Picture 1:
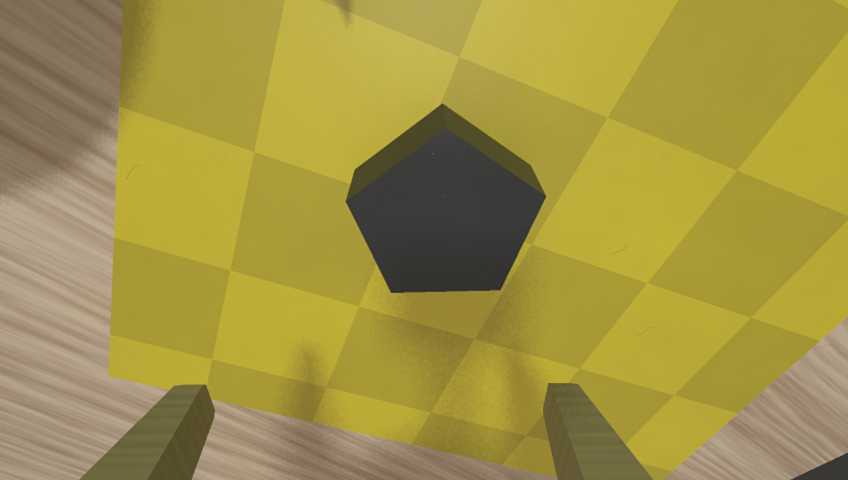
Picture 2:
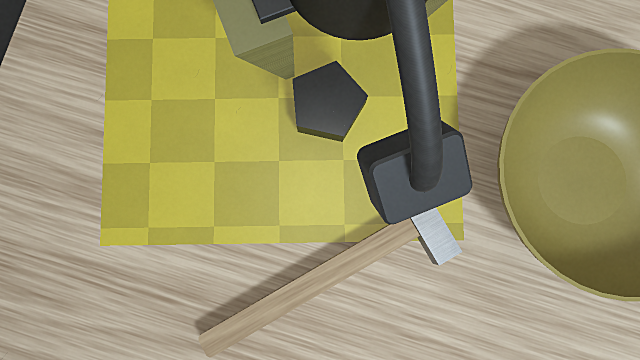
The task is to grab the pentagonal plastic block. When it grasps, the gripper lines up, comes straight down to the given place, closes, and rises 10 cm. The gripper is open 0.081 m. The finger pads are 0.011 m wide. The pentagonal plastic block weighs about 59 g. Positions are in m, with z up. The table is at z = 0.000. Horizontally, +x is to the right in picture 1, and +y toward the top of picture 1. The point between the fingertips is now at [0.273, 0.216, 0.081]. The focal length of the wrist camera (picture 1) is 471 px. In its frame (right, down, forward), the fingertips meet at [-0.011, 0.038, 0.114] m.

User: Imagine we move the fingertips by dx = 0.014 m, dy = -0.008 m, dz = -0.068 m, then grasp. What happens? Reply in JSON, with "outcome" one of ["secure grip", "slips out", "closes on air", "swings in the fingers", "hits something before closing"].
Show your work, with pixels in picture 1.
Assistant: Open fingertips: [322, 262] and [538, 262]
Their height above the table: 0.012 m
Way in: clear.
The fingers overlap it by 0.012 m from their tips.
Width at the pads: 0.045 m
Once gripped, the pads press on it about 20° from head-on.
Weight: about 59 g
Center of mass: [444, 208], 0.024 m horizontally from the middle of where it's gripped
The pads can hold that.
Answer: {"outcome": "secure grip"}

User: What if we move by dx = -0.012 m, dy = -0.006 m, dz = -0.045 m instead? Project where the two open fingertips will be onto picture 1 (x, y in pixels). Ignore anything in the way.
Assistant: [230, 298] and [477, 297]

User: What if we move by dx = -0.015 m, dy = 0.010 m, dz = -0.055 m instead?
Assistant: [220, 240] and [466, 239]

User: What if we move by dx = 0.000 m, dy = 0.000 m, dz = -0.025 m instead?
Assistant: [243, 325] and [525, 325]

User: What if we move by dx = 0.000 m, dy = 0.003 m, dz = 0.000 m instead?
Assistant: [207, 388] and [547, 386]
